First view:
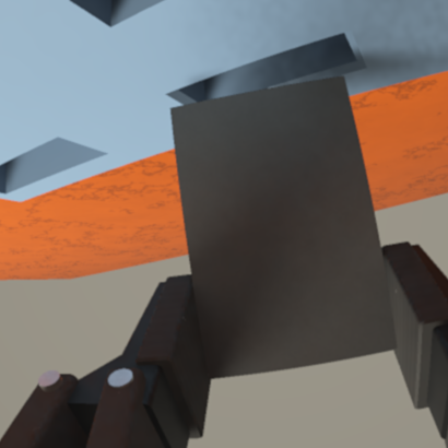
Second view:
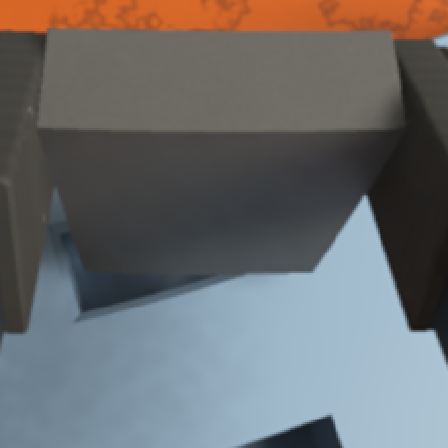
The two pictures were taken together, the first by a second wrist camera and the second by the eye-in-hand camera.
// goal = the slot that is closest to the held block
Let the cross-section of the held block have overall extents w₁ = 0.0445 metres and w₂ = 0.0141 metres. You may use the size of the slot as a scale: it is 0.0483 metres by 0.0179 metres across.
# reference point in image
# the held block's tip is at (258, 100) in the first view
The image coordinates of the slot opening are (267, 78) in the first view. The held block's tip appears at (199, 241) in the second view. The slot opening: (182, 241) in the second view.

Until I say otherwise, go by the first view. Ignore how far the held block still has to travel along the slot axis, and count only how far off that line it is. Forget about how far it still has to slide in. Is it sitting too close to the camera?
Yes
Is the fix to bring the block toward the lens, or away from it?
Away from the lens, 1.7 mm.
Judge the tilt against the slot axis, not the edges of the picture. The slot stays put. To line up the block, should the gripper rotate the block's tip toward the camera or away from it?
Rotate the tip 3° away from the camera.
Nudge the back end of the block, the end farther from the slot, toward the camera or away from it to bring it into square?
Toward the camera
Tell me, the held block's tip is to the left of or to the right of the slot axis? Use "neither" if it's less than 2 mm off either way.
left
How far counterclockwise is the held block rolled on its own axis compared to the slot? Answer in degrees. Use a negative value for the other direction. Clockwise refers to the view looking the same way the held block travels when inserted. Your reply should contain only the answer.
-18
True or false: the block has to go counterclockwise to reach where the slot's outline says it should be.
True.
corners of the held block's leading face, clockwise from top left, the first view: (170, 107), (344, 75), (339, 96), (184, 124)
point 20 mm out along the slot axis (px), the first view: (279, 146)
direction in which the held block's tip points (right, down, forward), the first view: [-0.16, -0.97, 0.17]
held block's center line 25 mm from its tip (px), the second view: (206, 198)
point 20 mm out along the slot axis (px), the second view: (186, 214)
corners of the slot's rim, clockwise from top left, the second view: (58, 231), (276, 170), (305, 245), (79, 312)
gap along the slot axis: 6.9 mm
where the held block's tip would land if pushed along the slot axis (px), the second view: (197, 249)
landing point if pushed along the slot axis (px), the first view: (255, 77)
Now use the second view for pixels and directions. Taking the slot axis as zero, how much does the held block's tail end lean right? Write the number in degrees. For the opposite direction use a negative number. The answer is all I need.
-1
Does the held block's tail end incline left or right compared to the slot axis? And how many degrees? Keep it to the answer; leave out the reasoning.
1° left
